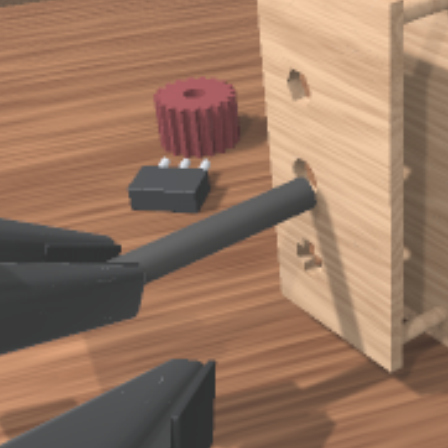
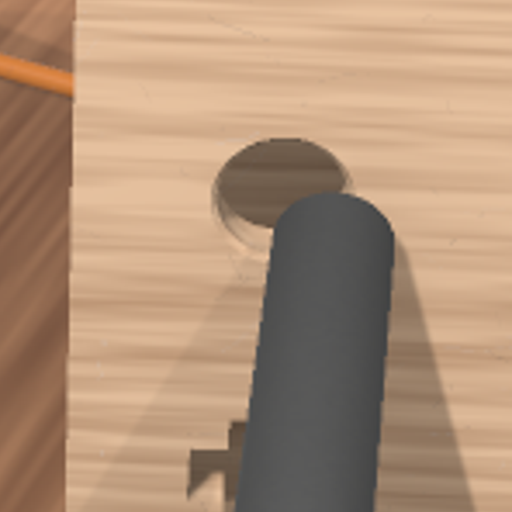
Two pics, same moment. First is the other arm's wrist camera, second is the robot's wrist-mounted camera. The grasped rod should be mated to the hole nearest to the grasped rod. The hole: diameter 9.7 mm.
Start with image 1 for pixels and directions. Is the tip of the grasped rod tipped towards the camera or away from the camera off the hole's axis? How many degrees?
Towards, 7 degrees

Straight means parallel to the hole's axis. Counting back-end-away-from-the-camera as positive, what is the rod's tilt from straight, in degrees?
7 degrees

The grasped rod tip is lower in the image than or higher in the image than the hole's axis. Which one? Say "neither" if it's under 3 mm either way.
Lower

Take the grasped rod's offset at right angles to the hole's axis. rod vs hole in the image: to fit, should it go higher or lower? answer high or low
high

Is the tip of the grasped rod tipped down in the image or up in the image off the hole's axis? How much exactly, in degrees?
Up, 1 degree

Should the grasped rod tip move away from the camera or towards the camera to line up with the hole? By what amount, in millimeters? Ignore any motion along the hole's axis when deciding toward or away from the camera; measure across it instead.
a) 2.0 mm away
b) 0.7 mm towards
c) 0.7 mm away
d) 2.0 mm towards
a

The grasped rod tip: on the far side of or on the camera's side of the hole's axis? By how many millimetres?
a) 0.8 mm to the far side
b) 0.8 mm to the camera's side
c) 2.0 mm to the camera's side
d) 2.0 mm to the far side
c

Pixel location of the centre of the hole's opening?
(304, 177)

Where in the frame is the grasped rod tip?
(306, 192)

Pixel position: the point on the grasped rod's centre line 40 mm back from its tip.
(172, 252)

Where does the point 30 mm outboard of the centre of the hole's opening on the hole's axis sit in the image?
(210, 217)

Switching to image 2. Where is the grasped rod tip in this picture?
(333, 243)

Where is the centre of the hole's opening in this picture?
(282, 201)

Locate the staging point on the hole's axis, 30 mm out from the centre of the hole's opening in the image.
(293, 447)

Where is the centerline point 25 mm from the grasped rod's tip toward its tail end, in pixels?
(308, 471)

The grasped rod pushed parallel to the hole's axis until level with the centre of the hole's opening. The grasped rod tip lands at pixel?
(332, 227)

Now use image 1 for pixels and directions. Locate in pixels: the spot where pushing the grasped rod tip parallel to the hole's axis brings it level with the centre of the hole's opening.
(313, 189)

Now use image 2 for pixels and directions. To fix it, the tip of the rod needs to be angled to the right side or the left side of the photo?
It needs to be angled to the left side.

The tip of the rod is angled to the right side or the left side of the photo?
It is angled to the right side.

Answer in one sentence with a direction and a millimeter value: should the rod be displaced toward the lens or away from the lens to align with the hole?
It should be displaced 2.4 mm toward the lens.
